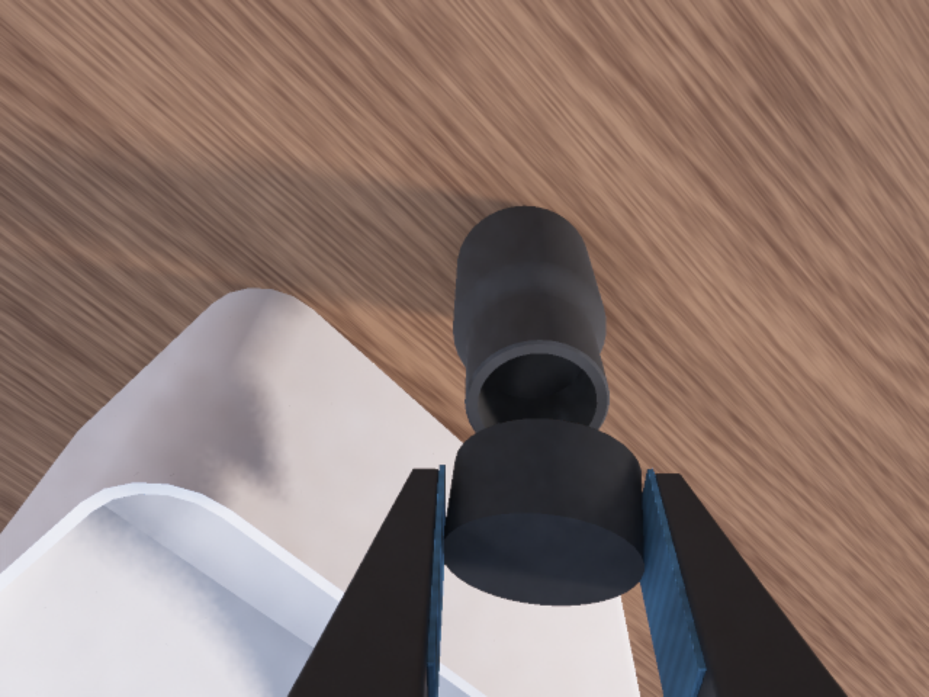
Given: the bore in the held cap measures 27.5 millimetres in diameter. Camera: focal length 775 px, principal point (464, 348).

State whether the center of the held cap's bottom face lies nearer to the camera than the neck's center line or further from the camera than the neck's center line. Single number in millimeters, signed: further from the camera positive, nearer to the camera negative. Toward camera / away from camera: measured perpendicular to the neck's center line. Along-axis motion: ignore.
4

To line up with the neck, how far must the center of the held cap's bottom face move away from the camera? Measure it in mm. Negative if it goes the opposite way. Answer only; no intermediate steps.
-4

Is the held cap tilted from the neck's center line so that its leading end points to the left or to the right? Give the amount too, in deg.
right, 9 degrees

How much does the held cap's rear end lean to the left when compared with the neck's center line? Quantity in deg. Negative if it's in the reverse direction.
9

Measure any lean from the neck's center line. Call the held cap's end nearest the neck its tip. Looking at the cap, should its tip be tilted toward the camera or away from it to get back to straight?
away

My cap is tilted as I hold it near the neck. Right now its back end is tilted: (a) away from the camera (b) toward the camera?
a
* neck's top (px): (537, 404)
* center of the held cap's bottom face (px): (546, 472)
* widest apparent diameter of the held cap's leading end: 187 px
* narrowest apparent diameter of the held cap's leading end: 100 px
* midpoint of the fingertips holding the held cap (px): (542, 505)
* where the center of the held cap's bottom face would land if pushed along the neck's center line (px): (541, 421)
